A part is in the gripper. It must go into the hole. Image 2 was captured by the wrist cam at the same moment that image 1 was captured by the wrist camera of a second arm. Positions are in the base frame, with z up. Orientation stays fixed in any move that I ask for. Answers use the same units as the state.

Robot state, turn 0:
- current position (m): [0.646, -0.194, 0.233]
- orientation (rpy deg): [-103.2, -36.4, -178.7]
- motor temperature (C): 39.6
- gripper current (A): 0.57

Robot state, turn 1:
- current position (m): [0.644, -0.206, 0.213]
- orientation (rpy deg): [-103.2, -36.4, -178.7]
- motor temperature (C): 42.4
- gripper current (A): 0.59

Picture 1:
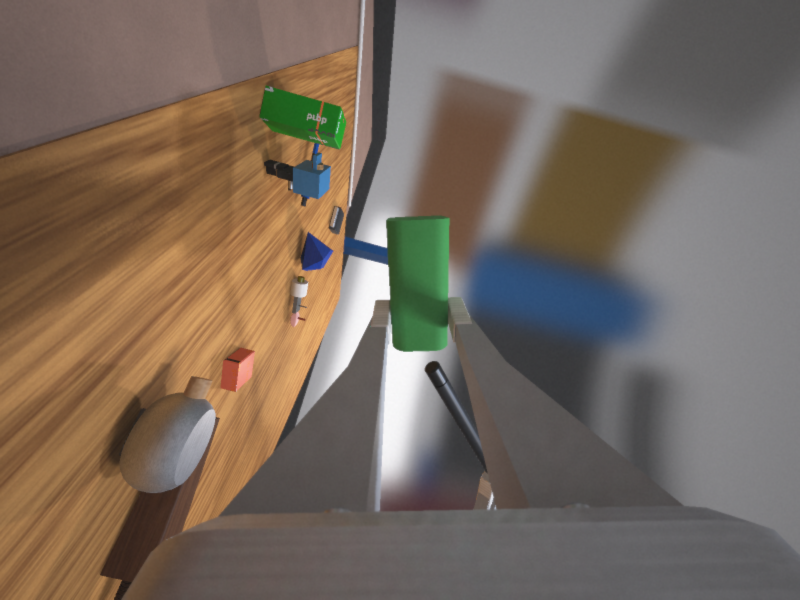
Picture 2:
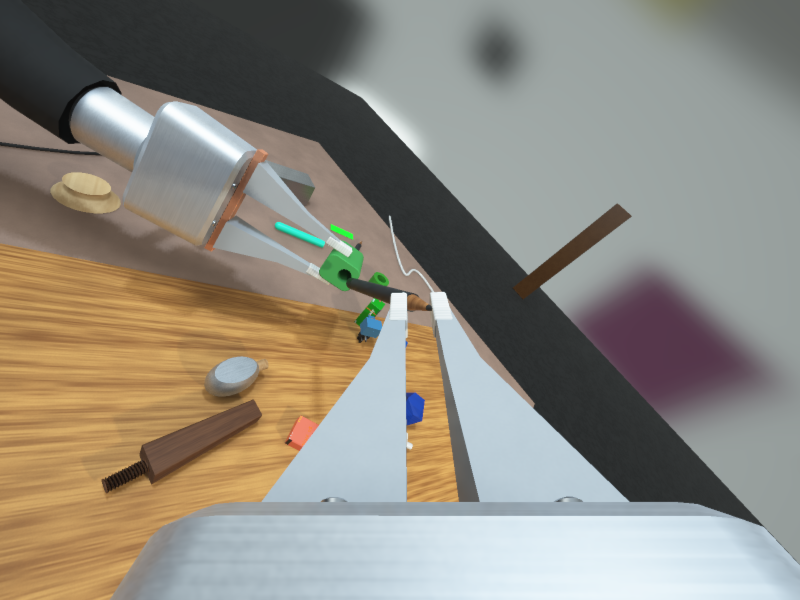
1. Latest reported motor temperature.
42.4 C
